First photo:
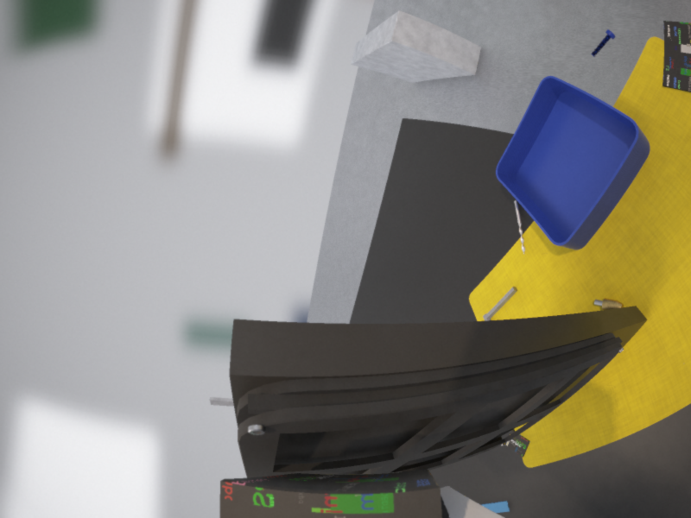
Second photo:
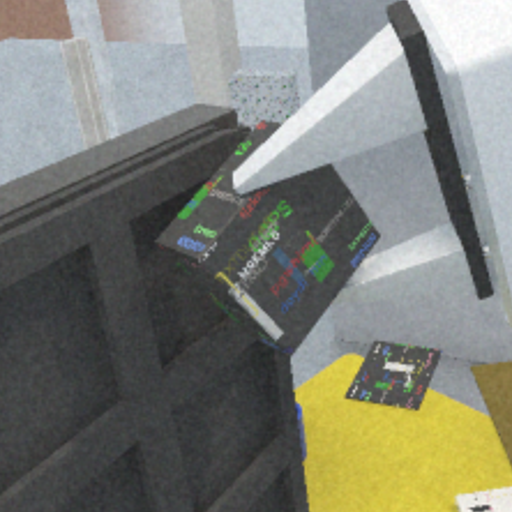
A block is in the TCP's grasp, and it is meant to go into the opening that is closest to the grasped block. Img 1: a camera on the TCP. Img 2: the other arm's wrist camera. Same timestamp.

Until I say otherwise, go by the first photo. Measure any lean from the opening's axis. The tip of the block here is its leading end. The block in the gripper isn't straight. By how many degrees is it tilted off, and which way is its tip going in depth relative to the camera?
13°, tip toward the camera
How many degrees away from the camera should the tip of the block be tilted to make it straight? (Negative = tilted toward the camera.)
13°
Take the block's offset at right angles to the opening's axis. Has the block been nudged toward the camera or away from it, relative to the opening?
Toward it
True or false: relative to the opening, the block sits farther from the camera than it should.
False
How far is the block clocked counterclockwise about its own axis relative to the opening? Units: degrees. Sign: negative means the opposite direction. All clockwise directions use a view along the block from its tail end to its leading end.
28
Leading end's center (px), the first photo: [344, 480]
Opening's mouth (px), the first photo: [353, 452]
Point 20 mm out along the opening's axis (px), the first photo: [365, 504]
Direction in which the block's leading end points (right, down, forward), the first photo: [-0.03, -0.79, 0.61]
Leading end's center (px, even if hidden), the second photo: [254, 231]
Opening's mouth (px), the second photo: [206, 262]
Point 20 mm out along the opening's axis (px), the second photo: [256, 275]
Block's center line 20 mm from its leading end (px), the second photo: [293, 244]
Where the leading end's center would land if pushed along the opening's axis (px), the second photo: [226, 225]
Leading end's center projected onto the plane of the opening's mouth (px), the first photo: [337, 445]
